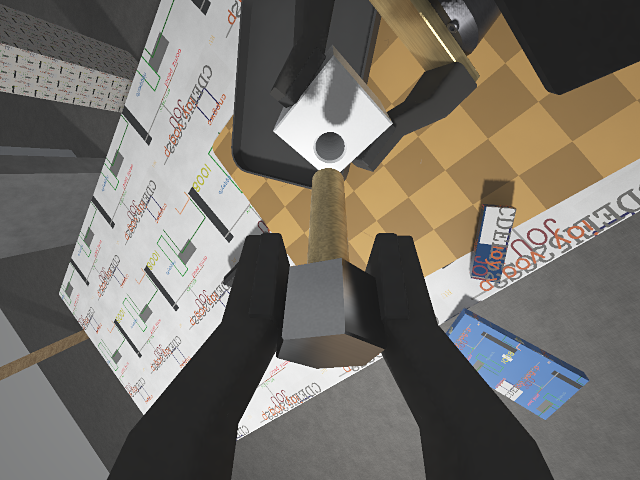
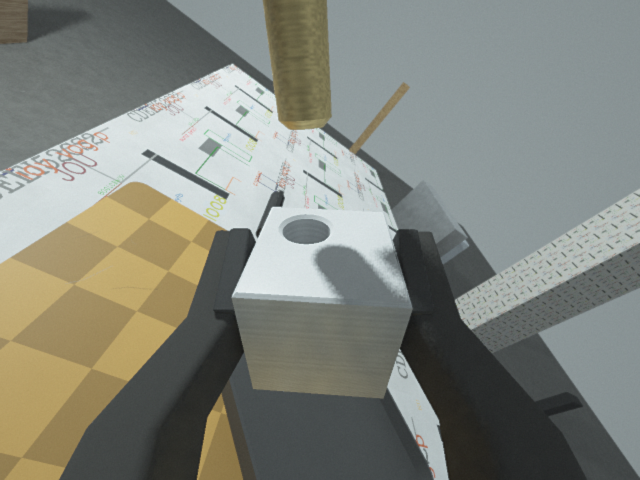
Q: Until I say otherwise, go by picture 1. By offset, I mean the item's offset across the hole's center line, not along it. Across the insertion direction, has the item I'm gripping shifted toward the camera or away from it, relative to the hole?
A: It has shifted away from the camera.
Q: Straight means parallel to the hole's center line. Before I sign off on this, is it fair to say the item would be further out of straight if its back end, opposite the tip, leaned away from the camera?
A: Yes
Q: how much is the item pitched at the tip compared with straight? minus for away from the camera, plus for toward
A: +7.8°
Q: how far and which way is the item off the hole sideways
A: 1 mm left
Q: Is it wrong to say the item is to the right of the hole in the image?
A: Yes
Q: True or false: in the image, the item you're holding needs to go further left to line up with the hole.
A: False
